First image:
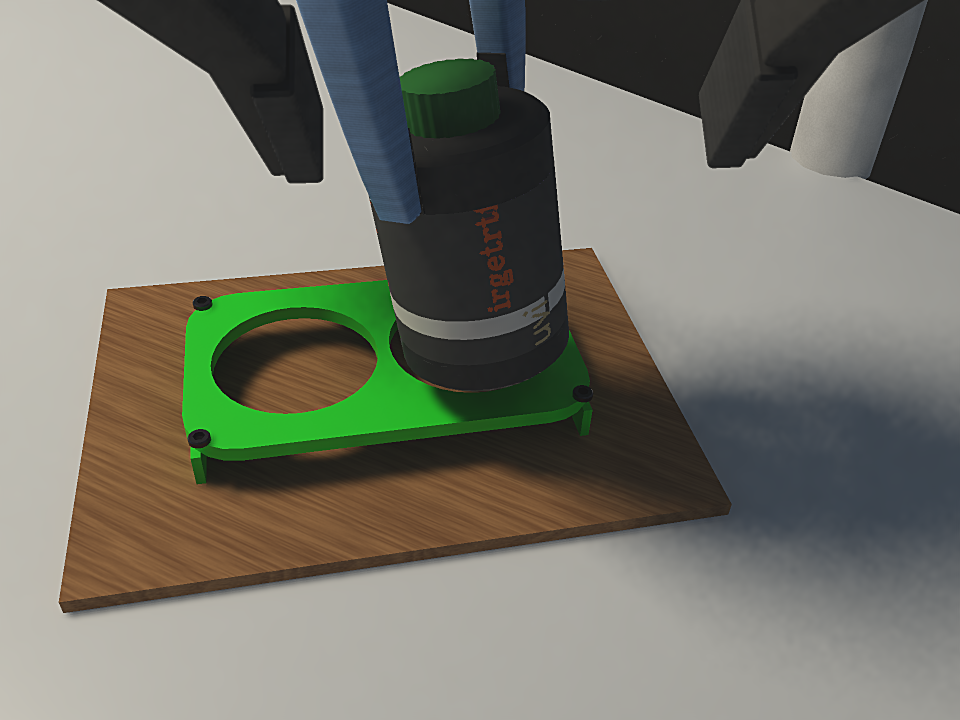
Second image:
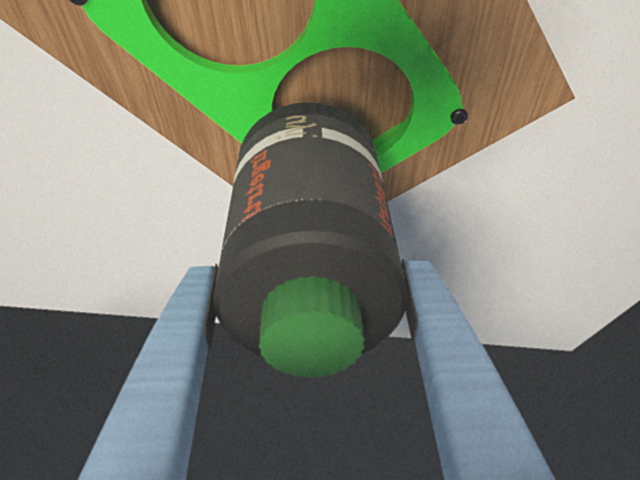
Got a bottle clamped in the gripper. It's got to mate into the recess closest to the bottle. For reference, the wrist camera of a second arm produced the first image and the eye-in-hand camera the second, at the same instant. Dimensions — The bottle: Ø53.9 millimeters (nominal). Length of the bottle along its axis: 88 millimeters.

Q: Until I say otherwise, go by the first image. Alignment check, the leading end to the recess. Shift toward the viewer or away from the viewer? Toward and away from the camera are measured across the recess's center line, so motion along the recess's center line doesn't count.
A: away

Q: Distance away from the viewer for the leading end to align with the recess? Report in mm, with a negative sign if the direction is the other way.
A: 18.8

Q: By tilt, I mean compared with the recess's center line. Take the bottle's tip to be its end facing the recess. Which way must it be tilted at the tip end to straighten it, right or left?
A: left

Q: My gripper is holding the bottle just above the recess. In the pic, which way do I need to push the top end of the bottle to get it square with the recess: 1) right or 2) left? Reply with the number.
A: 1

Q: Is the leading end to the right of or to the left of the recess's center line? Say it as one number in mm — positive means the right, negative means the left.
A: 6.2

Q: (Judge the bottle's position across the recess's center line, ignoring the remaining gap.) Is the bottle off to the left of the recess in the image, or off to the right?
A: It's off to the right.

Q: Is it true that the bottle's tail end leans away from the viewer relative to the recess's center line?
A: yes

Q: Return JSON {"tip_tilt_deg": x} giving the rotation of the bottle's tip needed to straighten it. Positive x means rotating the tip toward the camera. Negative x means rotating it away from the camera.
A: {"tip_tilt_deg": -4}

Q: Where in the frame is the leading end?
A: (486, 343)

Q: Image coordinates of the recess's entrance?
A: (468, 339)

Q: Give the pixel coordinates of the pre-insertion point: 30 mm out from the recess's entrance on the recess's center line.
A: (471, 268)

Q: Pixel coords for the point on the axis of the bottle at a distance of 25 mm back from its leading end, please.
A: (476, 277)

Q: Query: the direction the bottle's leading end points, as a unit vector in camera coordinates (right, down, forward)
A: [0.13, 0.80, 0.58]

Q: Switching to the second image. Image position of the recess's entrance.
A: (342, 113)

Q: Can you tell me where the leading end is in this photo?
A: (307, 164)

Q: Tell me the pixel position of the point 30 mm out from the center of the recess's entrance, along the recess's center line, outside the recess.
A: (348, 165)

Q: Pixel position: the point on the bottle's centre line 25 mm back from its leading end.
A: (308, 202)

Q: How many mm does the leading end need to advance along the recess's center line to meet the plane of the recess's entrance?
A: 13.8 mm

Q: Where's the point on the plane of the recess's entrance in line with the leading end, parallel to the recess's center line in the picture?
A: (306, 141)

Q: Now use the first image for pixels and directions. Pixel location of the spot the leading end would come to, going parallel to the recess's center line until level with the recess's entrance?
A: (484, 375)
